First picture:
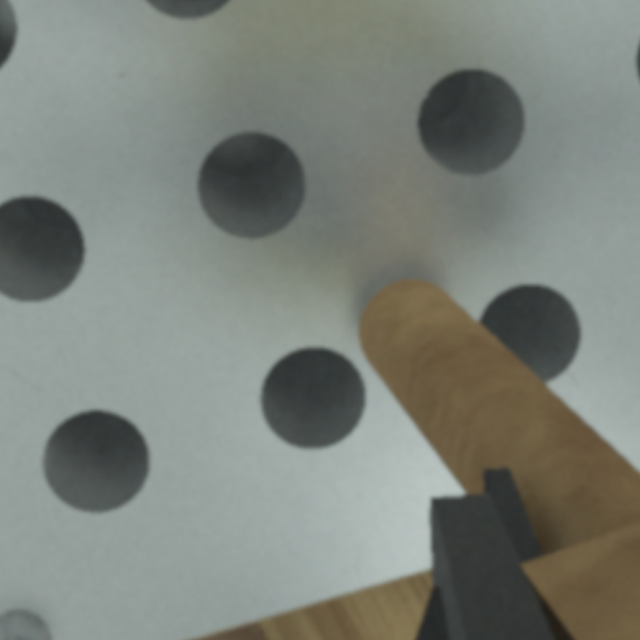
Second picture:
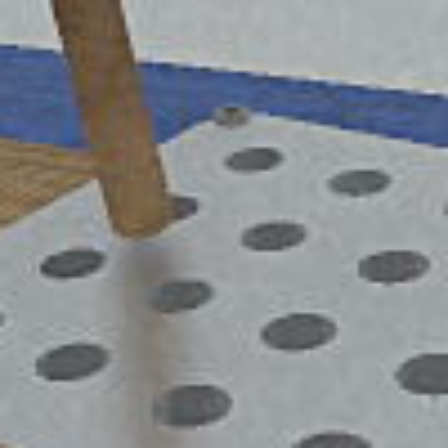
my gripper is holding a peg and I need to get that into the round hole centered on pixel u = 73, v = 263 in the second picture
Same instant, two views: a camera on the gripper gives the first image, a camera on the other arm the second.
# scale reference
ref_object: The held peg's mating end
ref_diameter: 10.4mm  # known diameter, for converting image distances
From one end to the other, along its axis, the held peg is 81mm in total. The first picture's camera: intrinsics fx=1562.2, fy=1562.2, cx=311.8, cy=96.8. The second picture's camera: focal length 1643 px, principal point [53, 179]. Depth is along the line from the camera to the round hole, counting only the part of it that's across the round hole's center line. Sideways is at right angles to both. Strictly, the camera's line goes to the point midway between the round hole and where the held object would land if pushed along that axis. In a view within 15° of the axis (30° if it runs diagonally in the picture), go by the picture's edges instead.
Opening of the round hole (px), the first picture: [528, 335]
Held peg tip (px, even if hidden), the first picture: [406, 327]
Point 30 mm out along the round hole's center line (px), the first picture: [601, 434]
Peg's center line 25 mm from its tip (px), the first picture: [475, 403]
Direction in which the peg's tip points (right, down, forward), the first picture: [-0.17, -0.11, 0.98]
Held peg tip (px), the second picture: [144, 227]
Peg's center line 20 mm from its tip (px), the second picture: [115, 117]
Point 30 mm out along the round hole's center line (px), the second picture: [43, 89]
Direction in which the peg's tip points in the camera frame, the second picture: [0.25, 0.87, 0.42]
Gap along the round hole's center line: 2.5 mm
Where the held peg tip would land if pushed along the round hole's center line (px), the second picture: [146, 240]
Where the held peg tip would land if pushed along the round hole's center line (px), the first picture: [403, 320]

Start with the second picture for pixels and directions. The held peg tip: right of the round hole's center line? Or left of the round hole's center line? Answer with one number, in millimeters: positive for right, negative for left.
12.3

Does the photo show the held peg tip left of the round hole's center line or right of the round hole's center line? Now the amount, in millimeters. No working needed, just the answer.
12.3 mm right

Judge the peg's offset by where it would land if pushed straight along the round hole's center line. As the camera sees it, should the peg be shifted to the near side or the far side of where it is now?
the near side

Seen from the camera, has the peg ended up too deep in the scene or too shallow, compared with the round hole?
Too deep

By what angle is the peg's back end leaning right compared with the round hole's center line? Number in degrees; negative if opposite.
-5

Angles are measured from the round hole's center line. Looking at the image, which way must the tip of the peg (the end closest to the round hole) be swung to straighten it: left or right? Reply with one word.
left

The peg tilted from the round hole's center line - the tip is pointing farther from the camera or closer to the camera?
Farther

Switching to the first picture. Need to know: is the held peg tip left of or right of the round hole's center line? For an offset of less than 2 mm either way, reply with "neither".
Left

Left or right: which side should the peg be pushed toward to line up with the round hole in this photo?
right
